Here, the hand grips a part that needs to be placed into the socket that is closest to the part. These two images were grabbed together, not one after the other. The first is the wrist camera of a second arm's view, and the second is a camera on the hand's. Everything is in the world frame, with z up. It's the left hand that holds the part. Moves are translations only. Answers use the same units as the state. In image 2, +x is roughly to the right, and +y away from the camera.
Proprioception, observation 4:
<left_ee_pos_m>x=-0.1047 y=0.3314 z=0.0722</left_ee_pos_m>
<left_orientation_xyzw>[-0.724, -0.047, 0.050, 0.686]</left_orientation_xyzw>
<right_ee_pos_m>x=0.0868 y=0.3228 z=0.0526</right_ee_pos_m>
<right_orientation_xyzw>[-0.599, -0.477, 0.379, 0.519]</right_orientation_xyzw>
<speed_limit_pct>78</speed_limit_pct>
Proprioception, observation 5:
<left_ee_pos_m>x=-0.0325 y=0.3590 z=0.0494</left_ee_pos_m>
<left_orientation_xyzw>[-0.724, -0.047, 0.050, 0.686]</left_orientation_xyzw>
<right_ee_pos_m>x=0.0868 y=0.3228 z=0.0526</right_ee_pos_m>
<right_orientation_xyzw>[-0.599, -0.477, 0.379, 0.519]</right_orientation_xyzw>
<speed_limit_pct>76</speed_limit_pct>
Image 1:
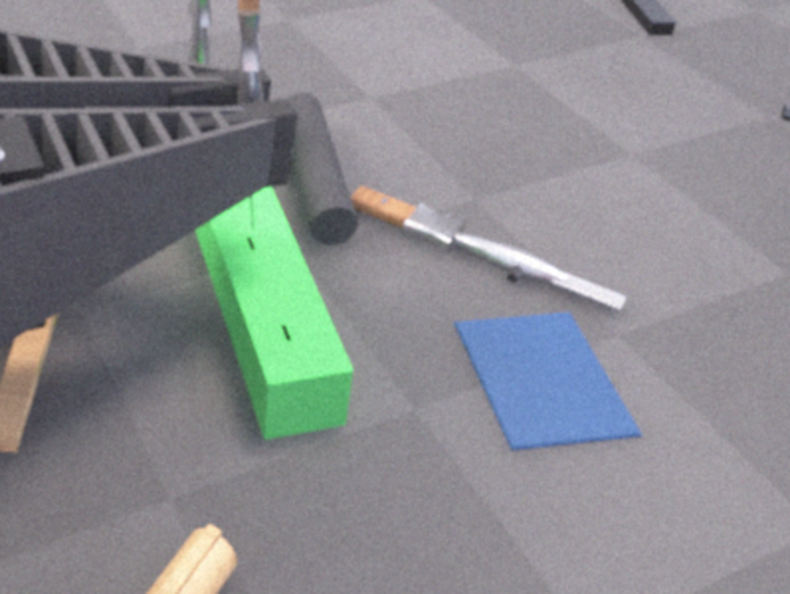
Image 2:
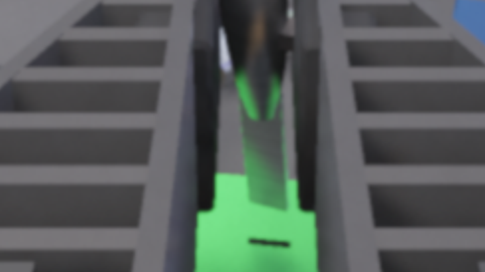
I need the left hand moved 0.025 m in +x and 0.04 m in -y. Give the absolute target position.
x=-0.0075 y=0.3190 z=0.0494
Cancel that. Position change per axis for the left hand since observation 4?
x=0.0722 y=0.0276 z=-0.0228
